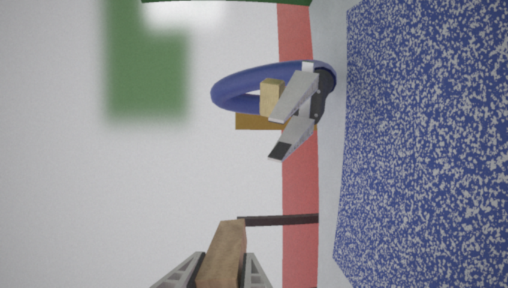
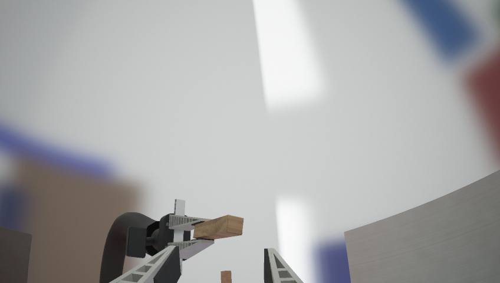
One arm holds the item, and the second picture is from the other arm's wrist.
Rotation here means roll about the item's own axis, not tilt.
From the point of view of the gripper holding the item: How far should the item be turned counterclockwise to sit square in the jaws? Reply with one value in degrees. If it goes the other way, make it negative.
-6
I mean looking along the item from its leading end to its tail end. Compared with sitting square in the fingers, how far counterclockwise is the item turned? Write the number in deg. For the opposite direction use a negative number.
-6
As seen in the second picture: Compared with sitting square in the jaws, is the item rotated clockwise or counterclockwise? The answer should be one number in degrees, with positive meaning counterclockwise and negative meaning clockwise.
-6
